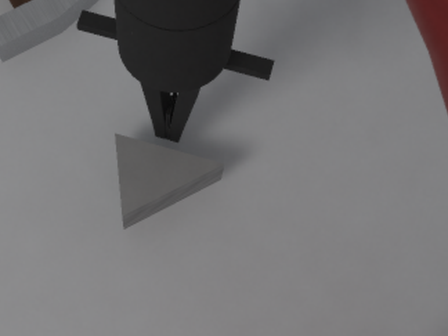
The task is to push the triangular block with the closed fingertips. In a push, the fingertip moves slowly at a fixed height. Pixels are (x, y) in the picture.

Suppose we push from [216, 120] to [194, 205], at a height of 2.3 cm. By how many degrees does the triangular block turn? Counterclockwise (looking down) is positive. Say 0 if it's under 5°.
-50
